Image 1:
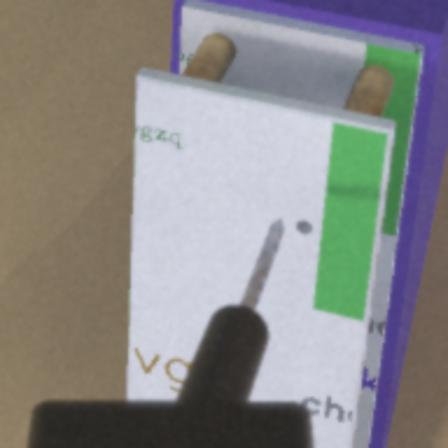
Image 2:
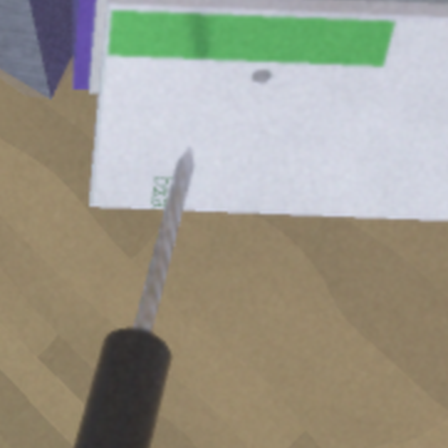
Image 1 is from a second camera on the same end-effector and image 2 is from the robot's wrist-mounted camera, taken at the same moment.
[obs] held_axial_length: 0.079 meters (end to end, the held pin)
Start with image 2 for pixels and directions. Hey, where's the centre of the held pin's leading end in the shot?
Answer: (189, 147)
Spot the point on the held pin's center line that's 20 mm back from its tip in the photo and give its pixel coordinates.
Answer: (154, 284)
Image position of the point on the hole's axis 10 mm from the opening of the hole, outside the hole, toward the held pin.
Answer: (268, 145)
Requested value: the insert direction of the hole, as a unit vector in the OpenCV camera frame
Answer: [0.03, -0.74, 0.68]
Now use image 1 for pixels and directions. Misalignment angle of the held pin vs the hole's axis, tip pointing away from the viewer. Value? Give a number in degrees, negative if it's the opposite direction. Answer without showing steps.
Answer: 14
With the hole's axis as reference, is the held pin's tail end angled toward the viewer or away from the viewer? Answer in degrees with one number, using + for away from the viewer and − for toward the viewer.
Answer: -14
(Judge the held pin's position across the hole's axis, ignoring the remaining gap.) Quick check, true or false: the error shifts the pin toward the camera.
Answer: True
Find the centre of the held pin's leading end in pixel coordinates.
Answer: (280, 219)
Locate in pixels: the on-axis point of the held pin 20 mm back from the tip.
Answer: (252, 294)
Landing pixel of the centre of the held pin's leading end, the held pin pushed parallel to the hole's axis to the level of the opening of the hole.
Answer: (300, 174)
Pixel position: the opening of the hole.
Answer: (304, 227)
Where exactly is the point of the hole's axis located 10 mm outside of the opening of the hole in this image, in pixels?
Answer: (283, 275)
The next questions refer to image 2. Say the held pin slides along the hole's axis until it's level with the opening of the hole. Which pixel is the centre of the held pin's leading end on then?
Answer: (186, 80)
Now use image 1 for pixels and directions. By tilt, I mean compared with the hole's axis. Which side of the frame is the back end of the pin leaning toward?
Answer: Right
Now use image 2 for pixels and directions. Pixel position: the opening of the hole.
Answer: (262, 77)
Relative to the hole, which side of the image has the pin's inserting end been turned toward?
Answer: Right
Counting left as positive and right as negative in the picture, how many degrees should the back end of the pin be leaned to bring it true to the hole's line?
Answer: -12°
